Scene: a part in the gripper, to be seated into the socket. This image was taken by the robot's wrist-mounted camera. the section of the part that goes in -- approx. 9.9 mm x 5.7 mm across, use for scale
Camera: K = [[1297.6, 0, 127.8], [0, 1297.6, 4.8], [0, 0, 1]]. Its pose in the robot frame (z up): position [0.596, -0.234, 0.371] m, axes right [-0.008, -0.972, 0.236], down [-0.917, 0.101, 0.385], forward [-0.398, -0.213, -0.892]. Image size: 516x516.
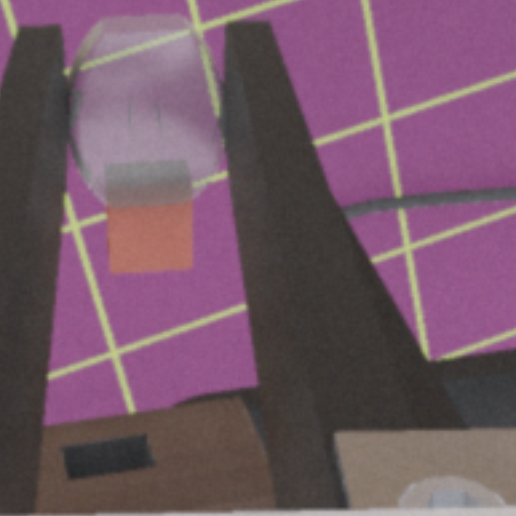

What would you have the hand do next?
Turn the part 7 degrees counterclockwise, as seen from its rear end. Shift the part 6 mm left and 10 mm toward the camera. Then guide it straight in.

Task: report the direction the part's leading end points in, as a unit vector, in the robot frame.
[-1.00, 0.00, 0.08]

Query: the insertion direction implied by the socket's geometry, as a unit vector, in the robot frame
[-1.00, 0.00, 0.08]

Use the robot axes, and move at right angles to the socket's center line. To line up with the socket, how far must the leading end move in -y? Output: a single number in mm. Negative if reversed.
-8

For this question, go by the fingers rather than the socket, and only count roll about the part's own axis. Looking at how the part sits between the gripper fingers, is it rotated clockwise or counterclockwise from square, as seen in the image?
Counterclockwise

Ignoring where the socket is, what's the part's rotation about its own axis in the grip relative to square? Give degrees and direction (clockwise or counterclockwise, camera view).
4° counterclockwise
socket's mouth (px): [107, 456]
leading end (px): [149, 259]
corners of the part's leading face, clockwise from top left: [109, 251], [185, 246], [190, 269], [112, 273]
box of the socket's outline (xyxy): [61, 434, 155, 479]
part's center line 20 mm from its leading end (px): [145, 107]
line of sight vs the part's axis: 60 degrees
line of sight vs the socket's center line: 52 degrees
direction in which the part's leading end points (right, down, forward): [0.03, 0.95, 0.32]

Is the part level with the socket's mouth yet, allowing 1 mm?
no
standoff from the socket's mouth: 20 mm
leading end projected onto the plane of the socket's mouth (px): [152, 400]
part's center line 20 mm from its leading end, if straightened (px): [145, 107]
